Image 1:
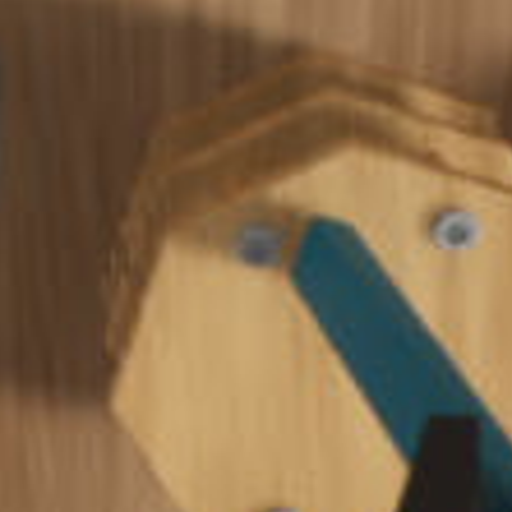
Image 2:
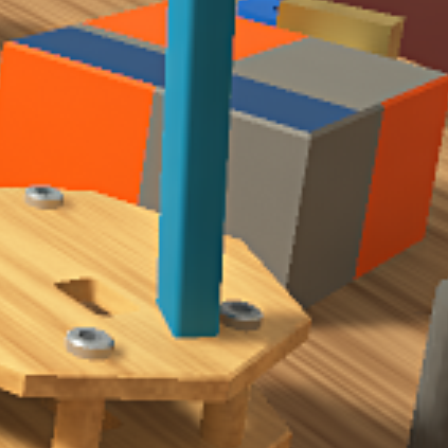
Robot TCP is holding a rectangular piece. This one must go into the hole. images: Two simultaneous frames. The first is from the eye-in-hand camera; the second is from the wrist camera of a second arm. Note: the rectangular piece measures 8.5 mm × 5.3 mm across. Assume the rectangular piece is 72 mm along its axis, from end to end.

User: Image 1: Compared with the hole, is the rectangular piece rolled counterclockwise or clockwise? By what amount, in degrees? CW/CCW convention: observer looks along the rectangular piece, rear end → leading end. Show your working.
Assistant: Across its leading end, its midline runs from x=307, y=287 to x=334, y=218
Matched to the hole, that would run from x=323, y=287 to x=318, y=217
So it's rolled about 24° clockwise
Answer: Clockwise, 24 degrees
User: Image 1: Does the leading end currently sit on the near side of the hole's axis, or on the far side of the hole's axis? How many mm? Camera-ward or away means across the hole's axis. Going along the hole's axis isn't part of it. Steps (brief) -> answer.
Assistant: Image 1: leading end at x=321, y=253, hole at x=371, y=321
Image 2: leading end at x=187, y=317, hole at x=96, y=296
Let g be the gap along the axis, d the offset away from image 1's camera, and s the offset to the right in image 1
s ≈ -3.4 mm
In image 1 it looks -8.7 mm out along the axis: 0.5 g + 0.87 d + 0.01 s = -8.7
In image 2 it looks -0.6 mm out along the axis: 0.92 g + 0.23 d - 0.31 s = -0.6
Solving: g = 0.8 mm, d = -10.4 mm
Answer: Near side, 10.4 mm
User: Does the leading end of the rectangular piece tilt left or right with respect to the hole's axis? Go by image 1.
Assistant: Left
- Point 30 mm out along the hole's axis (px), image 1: x=414, y=465
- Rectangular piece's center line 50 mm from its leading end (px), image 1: x=478, y=483
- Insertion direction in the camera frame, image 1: [-0.21, -0.58, 0.79]
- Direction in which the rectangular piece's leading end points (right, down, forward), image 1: [-0.36, -0.53, 0.77]
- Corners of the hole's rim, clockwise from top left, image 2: x=49, y=283, x=92, y=276, x=144, y=309, x=100, y=317
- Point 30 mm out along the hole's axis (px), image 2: x=130, y=50
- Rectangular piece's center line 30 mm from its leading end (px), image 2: x=198, y=74
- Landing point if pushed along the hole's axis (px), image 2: x=186, y=324
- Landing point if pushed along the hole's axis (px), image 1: x=320, y=249
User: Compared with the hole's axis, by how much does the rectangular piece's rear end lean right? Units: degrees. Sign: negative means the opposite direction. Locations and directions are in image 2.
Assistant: -5
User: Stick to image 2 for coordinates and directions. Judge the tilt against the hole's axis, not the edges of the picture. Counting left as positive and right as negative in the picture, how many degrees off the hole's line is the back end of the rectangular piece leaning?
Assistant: 5°
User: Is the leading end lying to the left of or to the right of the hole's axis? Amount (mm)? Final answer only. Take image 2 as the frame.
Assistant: Right, 10.5 mm
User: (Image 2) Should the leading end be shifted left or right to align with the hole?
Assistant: Left
